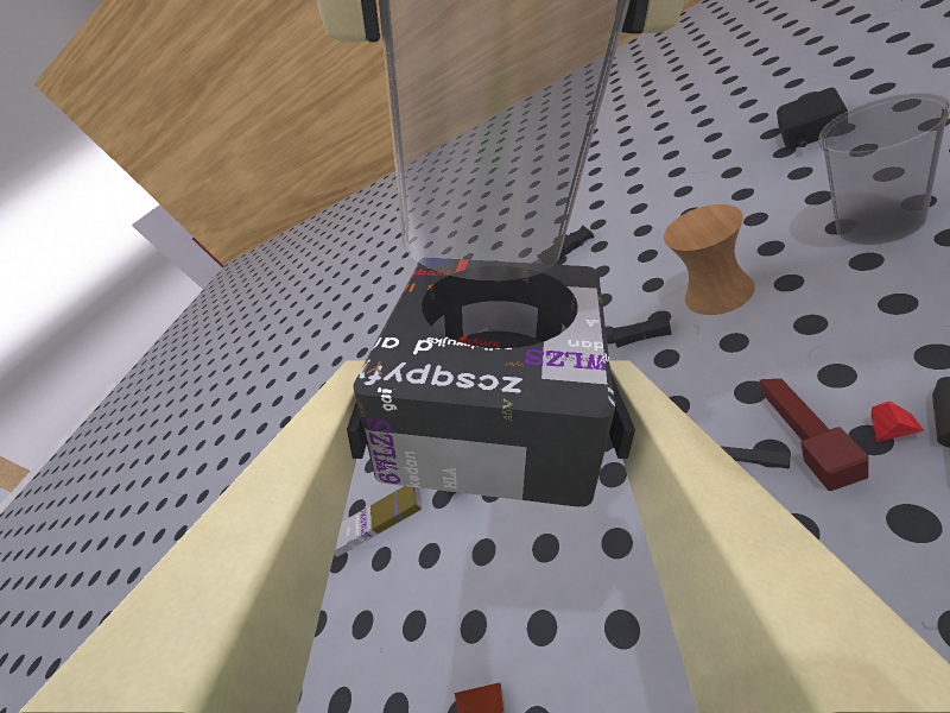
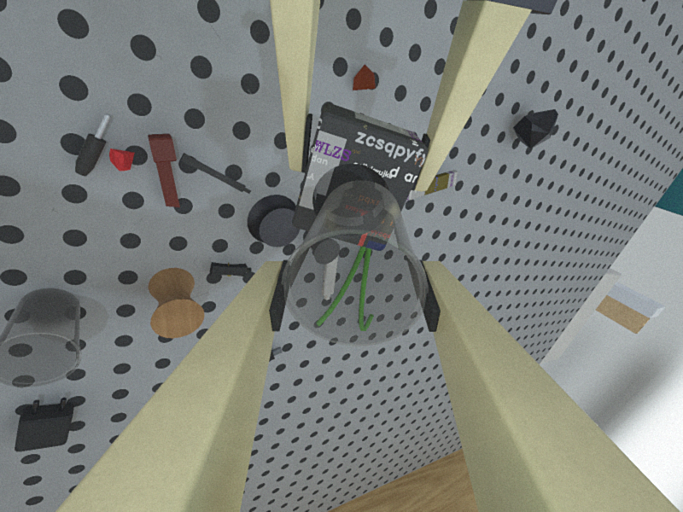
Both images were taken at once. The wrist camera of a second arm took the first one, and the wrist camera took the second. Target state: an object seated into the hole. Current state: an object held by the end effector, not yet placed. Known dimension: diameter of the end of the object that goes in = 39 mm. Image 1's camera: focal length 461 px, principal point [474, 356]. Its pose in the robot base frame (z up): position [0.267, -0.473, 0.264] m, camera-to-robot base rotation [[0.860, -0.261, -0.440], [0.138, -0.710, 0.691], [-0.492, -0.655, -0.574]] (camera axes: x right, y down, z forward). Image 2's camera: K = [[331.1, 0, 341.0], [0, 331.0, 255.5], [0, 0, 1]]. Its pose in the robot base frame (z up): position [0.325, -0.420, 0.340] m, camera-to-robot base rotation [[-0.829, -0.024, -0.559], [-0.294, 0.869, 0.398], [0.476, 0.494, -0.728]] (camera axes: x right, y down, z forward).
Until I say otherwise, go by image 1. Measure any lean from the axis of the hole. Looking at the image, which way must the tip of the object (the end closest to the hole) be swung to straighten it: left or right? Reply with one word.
right
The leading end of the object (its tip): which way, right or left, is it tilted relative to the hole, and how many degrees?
Left, 5°
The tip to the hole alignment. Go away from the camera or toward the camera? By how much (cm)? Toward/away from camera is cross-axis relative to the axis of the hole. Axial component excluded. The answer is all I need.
Toward, 0.07 cm
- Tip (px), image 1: [481, 242]
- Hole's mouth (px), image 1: [499, 301]
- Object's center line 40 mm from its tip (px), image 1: [498, 50]
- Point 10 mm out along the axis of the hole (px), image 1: [499, 268]
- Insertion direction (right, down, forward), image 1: [0.02, 0.79, 0.62]
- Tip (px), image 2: [360, 218]
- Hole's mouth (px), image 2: [351, 202]
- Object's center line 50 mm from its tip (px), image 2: [355, 276]
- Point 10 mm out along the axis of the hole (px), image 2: [351, 209]
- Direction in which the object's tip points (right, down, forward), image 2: [0.09, -0.53, 0.85]
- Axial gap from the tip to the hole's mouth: 1.66 cm
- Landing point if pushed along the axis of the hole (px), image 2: [359, 204]
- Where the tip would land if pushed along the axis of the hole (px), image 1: [482, 300]
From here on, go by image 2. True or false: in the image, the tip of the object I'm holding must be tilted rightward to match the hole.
False
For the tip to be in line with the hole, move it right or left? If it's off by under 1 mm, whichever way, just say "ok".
Left
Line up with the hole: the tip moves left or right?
Left
